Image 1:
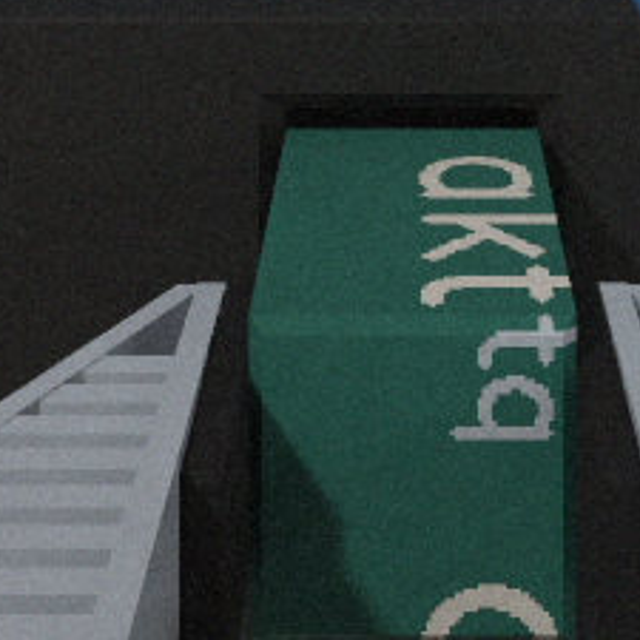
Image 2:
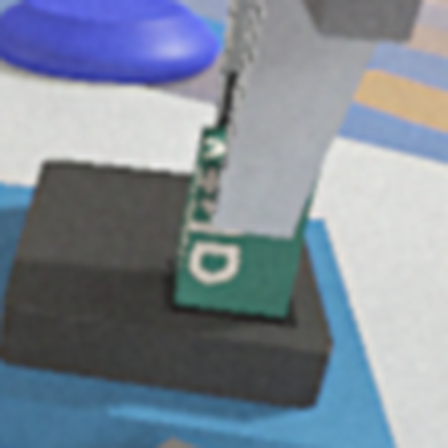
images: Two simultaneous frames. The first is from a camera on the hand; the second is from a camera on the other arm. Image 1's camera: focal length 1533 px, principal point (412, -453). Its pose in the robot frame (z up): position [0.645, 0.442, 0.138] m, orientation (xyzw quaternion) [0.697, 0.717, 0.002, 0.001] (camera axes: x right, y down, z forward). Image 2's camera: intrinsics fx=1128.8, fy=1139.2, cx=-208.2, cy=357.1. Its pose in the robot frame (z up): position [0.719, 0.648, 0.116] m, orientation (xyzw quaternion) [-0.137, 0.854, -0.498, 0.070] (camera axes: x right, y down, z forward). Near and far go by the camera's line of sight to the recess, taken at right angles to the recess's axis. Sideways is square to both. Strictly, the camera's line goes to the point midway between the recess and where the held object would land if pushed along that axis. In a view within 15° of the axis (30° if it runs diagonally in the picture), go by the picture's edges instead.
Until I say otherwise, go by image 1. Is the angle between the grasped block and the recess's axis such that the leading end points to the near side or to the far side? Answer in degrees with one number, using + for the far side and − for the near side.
0
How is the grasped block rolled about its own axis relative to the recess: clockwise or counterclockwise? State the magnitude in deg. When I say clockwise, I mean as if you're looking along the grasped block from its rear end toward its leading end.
0°
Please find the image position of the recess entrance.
(411, 246)
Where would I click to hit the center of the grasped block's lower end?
(412, 248)
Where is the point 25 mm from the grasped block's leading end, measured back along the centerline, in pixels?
(412, 450)
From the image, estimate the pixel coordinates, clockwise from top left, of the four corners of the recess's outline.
(281, 116), (541, 116), (540, 375), (281, 375)
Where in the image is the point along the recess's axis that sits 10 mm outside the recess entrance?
(411, 313)
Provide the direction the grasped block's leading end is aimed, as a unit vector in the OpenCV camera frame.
[0.00, -0.01, 1.00]
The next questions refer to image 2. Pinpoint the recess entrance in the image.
(227, 291)
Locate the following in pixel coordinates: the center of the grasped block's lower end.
(226, 290)
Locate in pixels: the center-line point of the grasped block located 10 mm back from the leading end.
(237, 240)
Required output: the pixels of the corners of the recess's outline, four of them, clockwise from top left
(172, 263), (277, 277), (287, 322), (173, 307)
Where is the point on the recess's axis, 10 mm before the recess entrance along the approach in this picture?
(238, 242)
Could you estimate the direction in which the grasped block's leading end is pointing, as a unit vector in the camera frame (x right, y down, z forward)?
[-0.01, 0.87, 0.49]
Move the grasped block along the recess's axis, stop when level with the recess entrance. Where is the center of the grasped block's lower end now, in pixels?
(226, 291)
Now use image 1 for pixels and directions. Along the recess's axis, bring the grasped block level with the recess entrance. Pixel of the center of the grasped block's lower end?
(412, 247)
